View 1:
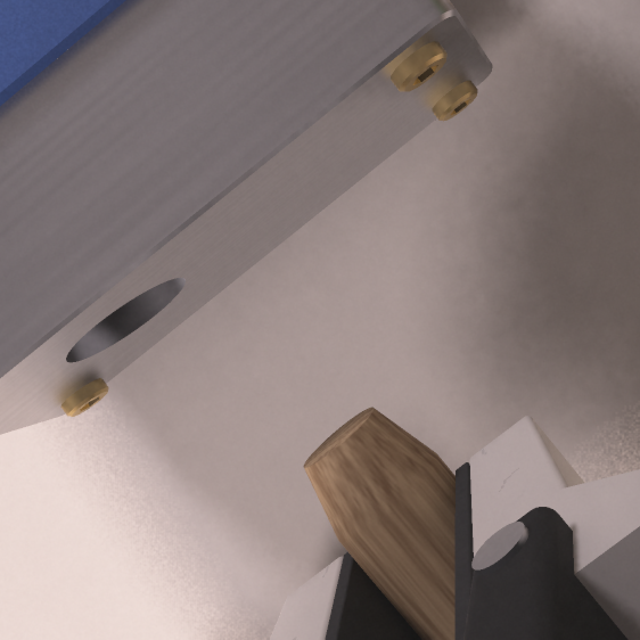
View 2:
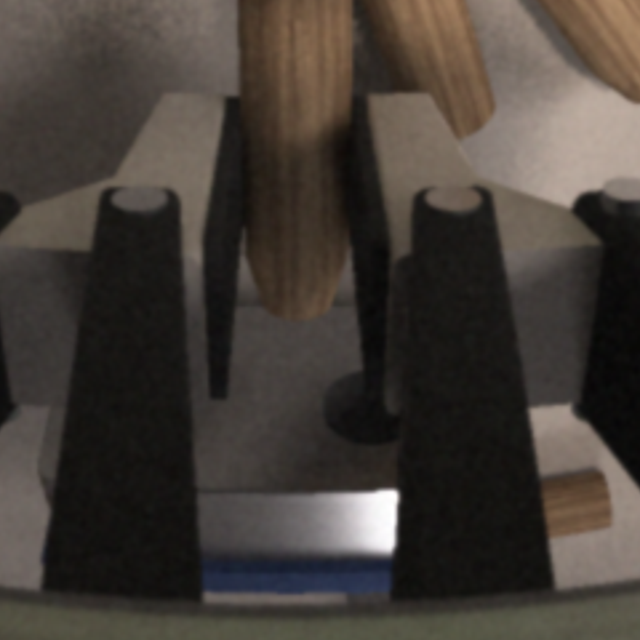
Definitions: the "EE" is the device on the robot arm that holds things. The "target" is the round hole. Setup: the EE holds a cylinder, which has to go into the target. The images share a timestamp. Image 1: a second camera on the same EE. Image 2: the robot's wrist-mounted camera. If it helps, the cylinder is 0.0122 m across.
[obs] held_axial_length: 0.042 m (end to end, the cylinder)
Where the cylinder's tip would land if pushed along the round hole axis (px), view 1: (204, 257)

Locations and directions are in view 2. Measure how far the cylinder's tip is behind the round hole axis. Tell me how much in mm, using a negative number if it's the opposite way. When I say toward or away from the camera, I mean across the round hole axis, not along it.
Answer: -0.8

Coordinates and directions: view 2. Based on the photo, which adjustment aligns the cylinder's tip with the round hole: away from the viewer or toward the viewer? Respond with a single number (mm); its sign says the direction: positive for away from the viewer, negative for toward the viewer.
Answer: 0.8
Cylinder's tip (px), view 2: (296, 300)
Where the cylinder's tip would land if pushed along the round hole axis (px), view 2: (297, 408)
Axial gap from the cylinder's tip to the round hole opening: 21.5 mm
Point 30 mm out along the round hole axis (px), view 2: (383, 247)
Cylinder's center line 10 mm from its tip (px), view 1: (405, 517)

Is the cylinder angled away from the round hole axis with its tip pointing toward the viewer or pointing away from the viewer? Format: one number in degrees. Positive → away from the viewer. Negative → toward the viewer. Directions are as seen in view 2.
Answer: -9.9
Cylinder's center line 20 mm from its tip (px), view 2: (295, 155)
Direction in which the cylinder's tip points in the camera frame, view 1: [-0.63, -0.78, -0.08]
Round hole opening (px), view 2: (371, 406)
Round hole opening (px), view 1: (127, 320)

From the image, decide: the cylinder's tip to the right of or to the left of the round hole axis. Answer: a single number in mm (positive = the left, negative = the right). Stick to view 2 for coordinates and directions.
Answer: 9.9

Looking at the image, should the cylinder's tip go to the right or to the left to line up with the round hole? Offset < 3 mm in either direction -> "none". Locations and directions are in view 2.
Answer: Right
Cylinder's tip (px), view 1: (338, 437)

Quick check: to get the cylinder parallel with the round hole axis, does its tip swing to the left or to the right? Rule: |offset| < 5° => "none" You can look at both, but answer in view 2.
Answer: none
